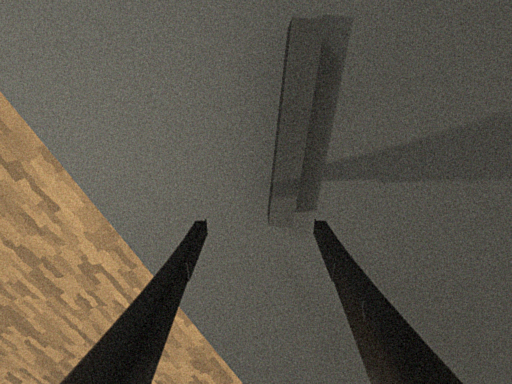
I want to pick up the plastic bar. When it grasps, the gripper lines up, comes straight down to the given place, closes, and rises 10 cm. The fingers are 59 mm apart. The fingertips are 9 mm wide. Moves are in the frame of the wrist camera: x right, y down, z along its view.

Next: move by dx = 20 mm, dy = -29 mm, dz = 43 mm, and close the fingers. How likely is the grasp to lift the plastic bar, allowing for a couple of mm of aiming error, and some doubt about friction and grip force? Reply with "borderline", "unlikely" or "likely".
likely

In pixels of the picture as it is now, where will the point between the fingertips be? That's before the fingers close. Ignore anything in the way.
[286, 177]

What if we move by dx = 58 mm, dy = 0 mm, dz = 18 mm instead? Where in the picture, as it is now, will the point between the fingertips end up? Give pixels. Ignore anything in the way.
[351, 222]

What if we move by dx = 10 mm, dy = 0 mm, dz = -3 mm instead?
[279, 227]

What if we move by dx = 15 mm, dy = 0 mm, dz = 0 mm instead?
[287, 226]

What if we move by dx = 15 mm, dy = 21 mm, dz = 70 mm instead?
[276, 238]
